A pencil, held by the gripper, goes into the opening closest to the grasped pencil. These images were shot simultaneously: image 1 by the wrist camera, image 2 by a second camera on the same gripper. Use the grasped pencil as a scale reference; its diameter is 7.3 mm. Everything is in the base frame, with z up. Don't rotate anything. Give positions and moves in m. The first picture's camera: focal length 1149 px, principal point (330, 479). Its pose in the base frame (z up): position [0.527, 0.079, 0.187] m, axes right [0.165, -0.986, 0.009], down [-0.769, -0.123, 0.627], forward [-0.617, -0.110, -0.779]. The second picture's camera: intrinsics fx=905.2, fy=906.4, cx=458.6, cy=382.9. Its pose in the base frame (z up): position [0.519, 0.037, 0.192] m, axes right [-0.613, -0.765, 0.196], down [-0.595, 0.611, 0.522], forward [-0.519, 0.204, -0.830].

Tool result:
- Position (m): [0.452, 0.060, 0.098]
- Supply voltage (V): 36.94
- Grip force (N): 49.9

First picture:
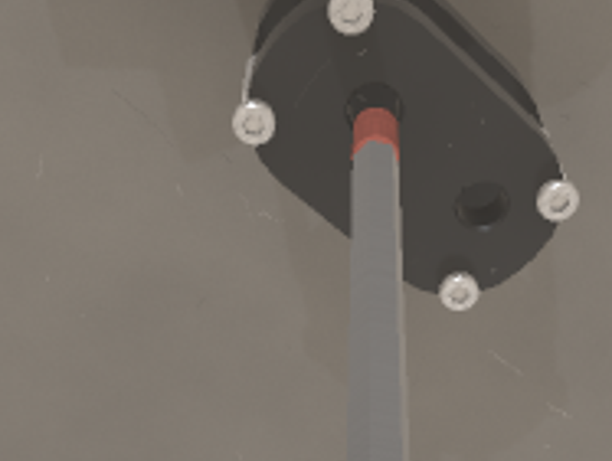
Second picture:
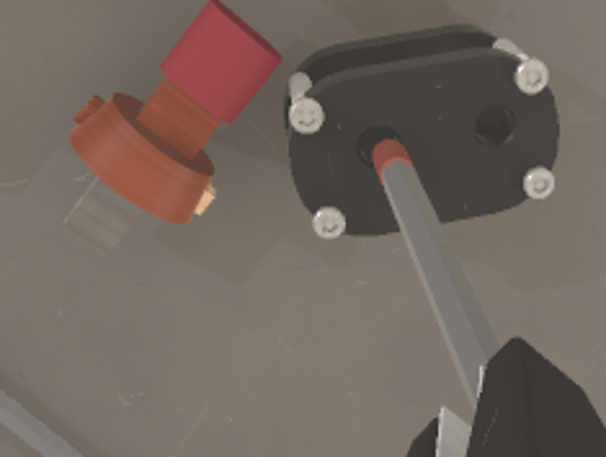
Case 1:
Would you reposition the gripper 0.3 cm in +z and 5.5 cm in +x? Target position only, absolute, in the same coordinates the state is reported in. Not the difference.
[0.507, 0.060, 0.101]
